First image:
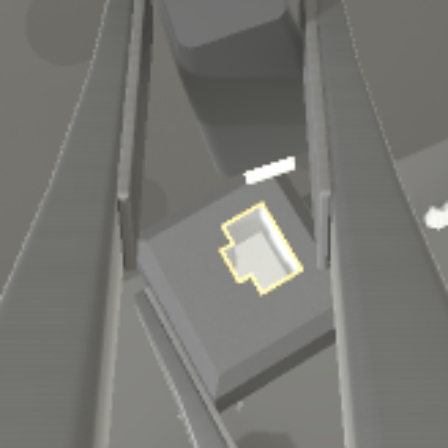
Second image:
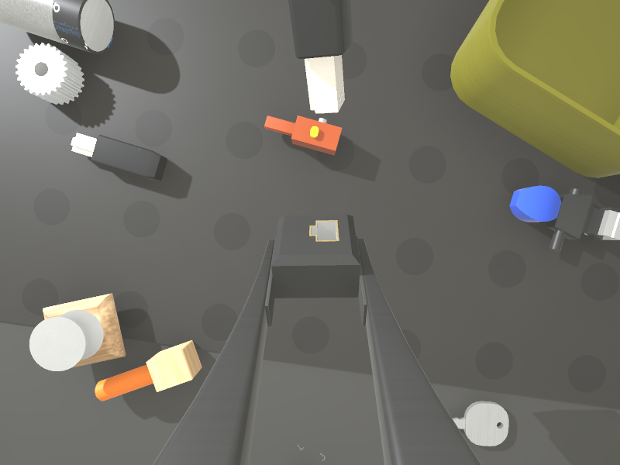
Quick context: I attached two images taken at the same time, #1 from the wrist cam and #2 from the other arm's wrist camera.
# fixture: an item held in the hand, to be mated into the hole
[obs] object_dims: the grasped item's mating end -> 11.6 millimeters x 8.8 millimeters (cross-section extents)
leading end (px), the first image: (258, 136)
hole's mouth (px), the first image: (261, 247)
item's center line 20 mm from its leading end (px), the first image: (244, 87)
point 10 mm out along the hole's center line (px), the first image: (262, 230)
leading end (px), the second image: (330, 107)
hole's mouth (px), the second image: (326, 230)
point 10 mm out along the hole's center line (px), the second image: (326, 205)
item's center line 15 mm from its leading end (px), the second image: (325, 51)
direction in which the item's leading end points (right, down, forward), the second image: [0.12, 0.82, 0.56]
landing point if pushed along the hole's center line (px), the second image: (330, 224)
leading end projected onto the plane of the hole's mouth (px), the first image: (257, 224)
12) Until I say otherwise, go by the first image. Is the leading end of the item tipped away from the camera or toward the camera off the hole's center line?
away
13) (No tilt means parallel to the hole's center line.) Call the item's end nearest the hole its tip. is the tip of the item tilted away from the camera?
yes
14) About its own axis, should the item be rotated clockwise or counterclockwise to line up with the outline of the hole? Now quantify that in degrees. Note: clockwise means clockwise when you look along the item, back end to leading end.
13° counterclockwise
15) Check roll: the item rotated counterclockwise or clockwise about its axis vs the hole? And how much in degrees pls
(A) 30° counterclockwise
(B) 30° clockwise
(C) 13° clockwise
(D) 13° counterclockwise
C
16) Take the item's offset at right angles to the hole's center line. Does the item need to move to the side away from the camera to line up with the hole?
No
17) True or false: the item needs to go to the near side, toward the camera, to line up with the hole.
True
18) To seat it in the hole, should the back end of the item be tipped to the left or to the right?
right
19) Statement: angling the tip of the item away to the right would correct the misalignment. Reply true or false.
false
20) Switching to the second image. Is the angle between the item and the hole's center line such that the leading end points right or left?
right
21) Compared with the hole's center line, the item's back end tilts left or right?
left
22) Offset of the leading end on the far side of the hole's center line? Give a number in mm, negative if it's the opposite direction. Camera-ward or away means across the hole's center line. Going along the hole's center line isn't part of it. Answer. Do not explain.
+4
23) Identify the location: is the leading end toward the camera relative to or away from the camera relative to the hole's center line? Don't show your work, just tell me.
away
